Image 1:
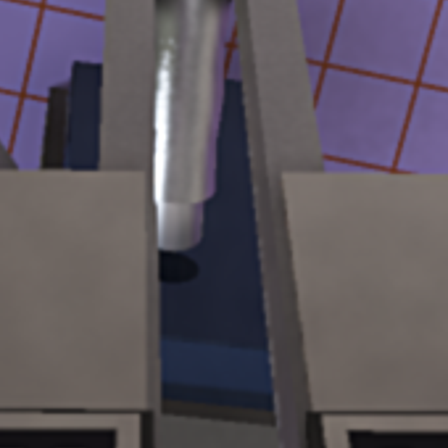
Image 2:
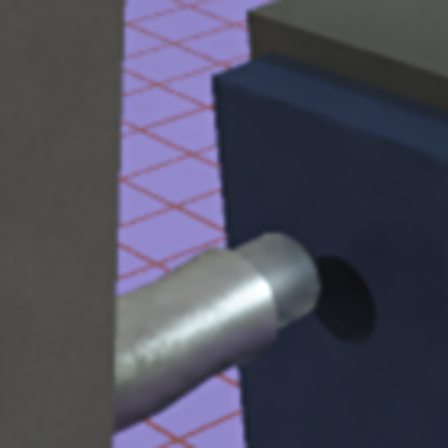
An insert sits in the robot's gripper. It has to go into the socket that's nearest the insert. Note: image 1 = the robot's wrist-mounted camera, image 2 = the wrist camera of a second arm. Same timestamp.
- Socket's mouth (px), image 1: x=165, y=265
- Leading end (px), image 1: x=170, y=237
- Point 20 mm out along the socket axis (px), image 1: x=189, y=109
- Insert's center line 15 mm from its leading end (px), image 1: x=180, y=115
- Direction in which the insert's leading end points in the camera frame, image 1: [-0.07, 0.97, 0.22]
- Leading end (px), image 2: x=287, y=272
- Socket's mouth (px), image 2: x=341, y=300
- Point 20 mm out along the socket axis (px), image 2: x=161, y=391
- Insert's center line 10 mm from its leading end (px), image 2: x=200, y=320
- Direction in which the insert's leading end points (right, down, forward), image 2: [0.55, -0.44, 0.71]
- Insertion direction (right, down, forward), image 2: [0.60, -0.42, 0.68]
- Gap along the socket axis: 6 mm
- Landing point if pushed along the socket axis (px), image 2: x=342, y=246
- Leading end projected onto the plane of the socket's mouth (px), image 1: x=162, y=287
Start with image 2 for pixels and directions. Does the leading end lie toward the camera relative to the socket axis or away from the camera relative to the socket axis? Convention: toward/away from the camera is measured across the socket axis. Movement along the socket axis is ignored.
Toward
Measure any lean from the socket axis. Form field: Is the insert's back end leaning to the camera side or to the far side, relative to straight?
The back end leans 3° to the camera side.
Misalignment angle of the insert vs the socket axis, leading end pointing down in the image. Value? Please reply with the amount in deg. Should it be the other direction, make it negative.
-2
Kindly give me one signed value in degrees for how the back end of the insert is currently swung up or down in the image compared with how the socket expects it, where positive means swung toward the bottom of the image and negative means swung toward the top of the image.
+2°
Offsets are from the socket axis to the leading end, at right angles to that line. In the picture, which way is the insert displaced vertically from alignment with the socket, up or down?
Up
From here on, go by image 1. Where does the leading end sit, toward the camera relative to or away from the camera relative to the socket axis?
Toward
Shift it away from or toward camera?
Away
